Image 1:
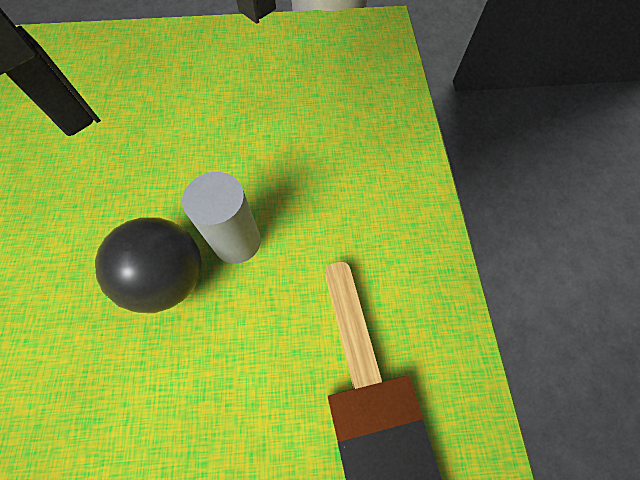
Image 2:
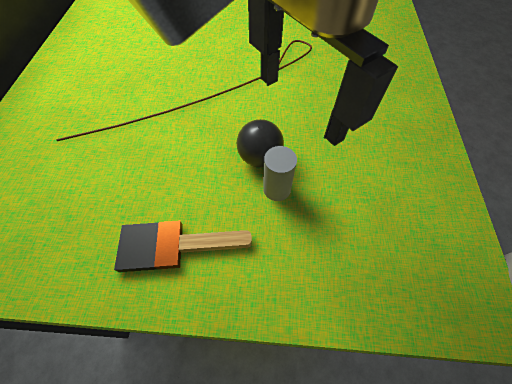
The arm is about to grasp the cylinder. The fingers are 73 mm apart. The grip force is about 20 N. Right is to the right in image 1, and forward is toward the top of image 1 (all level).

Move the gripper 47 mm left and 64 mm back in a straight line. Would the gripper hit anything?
No
